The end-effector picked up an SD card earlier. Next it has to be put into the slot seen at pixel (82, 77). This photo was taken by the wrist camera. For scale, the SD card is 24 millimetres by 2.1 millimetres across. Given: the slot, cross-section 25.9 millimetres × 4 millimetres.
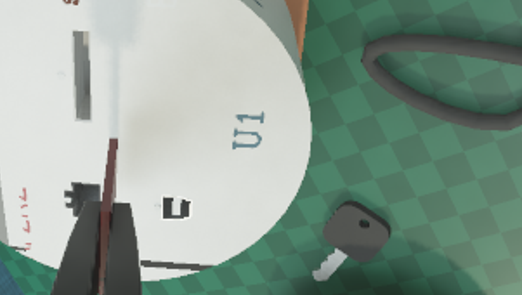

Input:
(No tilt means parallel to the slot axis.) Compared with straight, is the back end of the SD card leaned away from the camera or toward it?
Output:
Toward the camera
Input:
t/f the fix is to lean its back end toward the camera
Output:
false
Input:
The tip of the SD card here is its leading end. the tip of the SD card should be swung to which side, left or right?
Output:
right
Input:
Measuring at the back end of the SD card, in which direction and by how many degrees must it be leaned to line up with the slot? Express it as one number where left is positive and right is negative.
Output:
+3°
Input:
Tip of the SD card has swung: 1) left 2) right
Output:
1
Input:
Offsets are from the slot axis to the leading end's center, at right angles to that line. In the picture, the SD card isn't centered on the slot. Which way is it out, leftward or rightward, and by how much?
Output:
Rightward, 14.5 mm
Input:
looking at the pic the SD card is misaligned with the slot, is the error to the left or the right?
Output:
to the right
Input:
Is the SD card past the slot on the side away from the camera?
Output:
Yes
